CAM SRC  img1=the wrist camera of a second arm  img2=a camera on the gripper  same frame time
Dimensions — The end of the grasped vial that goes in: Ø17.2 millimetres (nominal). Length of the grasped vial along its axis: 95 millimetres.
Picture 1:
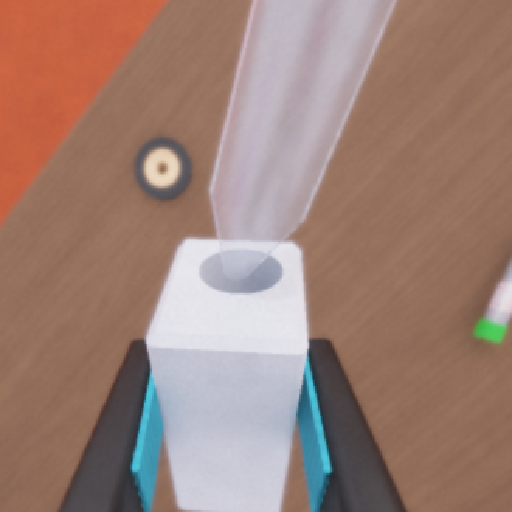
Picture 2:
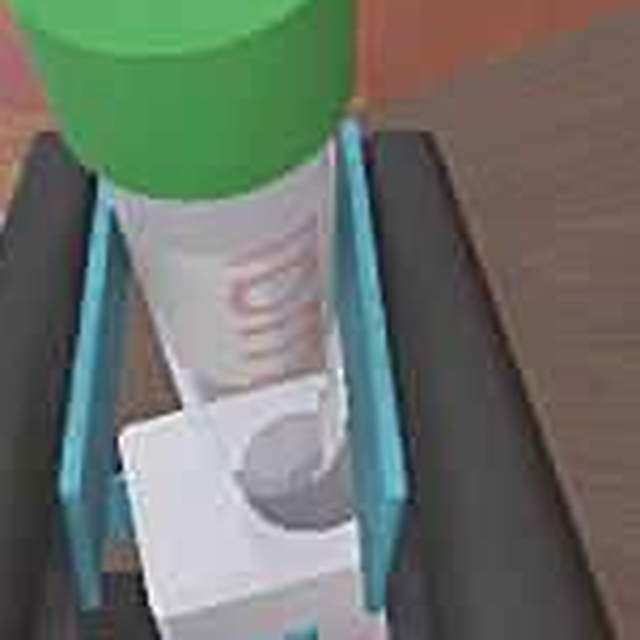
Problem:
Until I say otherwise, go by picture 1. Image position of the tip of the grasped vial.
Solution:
(234, 274)
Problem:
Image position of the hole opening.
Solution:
(240, 269)
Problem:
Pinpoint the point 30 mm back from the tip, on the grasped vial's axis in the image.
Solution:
(287, 111)
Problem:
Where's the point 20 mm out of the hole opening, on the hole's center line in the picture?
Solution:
(242, 171)
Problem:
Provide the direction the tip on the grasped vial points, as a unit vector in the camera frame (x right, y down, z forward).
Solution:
[-0.23, 0.67, 0.71]
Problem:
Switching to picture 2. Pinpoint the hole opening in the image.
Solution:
(309, 469)
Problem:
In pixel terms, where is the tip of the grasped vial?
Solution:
(277, 465)
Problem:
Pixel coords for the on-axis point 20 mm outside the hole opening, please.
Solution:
(293, 370)
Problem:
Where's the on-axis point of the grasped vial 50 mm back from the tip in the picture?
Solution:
(242, 282)
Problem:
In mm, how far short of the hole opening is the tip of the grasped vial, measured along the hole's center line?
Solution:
1 mm
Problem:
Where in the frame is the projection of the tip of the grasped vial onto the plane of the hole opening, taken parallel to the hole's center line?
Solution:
(278, 470)
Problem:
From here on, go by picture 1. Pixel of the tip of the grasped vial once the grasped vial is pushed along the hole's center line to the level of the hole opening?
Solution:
(234, 279)
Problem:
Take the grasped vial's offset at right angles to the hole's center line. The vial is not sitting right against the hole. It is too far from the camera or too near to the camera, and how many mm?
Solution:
Too near to the camera, by 4 mm.
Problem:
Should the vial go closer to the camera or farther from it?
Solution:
Farther
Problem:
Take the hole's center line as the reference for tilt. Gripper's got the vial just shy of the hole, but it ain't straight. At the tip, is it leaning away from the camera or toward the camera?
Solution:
Away
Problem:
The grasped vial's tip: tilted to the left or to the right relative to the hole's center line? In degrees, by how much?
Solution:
Left, 15°
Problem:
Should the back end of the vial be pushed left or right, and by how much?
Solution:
Left, 15°
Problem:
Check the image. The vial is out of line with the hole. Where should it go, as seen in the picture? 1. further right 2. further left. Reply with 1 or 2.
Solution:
1
